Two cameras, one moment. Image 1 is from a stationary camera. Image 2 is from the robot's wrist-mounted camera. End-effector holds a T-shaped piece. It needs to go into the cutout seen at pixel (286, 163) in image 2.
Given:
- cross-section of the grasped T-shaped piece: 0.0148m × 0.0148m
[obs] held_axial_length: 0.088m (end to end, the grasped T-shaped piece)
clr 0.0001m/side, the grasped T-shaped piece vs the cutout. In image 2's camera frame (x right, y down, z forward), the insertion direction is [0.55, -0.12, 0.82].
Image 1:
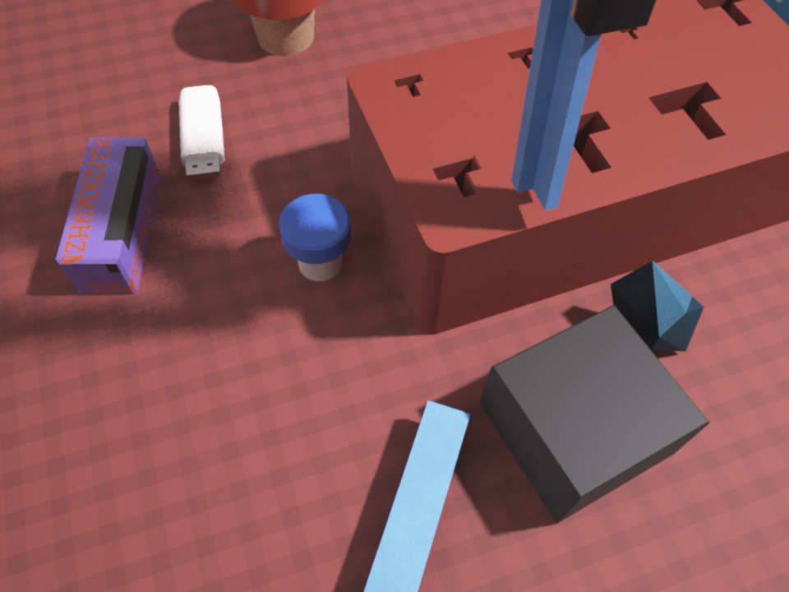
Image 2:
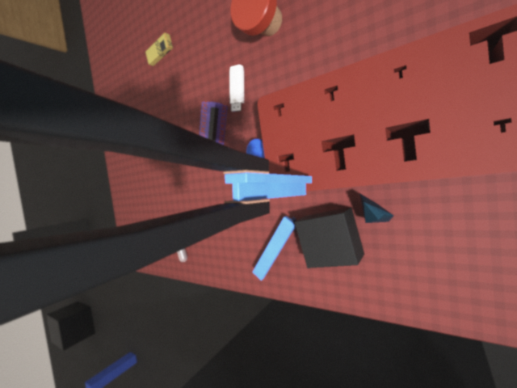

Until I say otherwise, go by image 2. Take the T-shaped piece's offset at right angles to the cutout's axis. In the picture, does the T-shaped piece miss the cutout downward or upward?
It misses downward in the picture.
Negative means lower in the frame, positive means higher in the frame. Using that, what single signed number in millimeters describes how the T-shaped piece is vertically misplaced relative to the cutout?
-21.3 mm
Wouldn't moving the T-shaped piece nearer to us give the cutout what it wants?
No
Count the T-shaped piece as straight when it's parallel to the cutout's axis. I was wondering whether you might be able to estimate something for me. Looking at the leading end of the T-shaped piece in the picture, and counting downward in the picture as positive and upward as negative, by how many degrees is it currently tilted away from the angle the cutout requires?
+5°
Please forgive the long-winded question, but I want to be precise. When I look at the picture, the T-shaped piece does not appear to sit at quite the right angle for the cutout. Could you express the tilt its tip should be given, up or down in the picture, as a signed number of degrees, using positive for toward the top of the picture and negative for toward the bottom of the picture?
+5°
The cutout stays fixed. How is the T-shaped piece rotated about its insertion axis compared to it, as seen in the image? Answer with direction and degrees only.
clockwise 5 degrees
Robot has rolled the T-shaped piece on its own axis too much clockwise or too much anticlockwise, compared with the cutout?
clockwise
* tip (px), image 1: (541, 193)
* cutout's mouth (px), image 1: (461, 178)
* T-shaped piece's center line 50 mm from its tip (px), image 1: (572, 54)
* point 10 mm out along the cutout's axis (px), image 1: (464, 157)
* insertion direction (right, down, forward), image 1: [-0.02, 0.52, 0.86]
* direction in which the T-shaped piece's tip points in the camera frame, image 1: [0.02, 0.59, 0.81]
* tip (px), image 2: (303, 185)
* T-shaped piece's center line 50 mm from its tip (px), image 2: (272, 186)
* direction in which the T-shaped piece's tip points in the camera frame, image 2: [0.57, -0.02, 0.82]
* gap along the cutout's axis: 9.1 mm
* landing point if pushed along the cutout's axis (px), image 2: (307, 184)
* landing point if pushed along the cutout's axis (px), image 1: (536, 211)
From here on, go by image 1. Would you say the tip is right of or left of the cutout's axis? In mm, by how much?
right, 26.3 mm
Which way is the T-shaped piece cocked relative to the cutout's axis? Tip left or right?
right
